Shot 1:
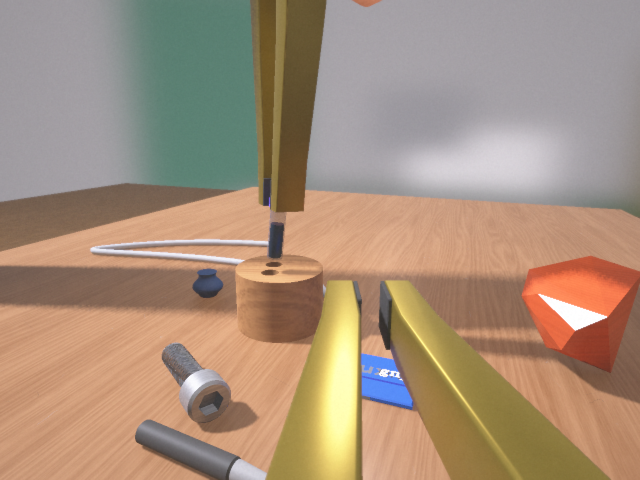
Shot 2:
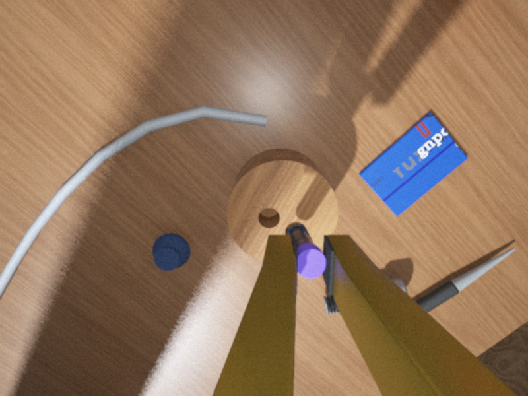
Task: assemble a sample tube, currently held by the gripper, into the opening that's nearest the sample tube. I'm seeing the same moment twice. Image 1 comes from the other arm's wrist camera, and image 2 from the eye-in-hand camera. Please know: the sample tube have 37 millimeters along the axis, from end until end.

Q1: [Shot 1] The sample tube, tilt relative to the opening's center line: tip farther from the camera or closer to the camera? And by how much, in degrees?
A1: farther, 1 deg
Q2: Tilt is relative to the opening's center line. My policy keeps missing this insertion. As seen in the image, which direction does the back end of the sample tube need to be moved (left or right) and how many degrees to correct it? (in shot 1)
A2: Left, 5 degrees
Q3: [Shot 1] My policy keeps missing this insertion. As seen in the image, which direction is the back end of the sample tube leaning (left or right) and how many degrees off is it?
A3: Right, 5 degrees
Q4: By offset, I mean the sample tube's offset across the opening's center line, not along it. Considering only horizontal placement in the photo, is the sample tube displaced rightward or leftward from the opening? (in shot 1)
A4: It's displaced rightward.
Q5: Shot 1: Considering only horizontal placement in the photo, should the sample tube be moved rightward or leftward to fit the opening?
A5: It should be moved leftward.
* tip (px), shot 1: [274, 257]
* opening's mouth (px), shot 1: [269, 272]
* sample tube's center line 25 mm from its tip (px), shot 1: [278, 215]
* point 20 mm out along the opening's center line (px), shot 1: [269, 239]
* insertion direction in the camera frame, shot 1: [-0.01, 0.97, 0.26]
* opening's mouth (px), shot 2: [295, 232]
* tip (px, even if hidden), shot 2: [297, 232]
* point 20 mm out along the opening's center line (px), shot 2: [299, 249]
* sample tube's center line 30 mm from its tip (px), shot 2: [308, 257]
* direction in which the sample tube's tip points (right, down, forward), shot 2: [-0.05, -0.21, 0.98]
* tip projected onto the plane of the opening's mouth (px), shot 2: [295, 226]
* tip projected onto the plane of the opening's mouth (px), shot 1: [274, 271]
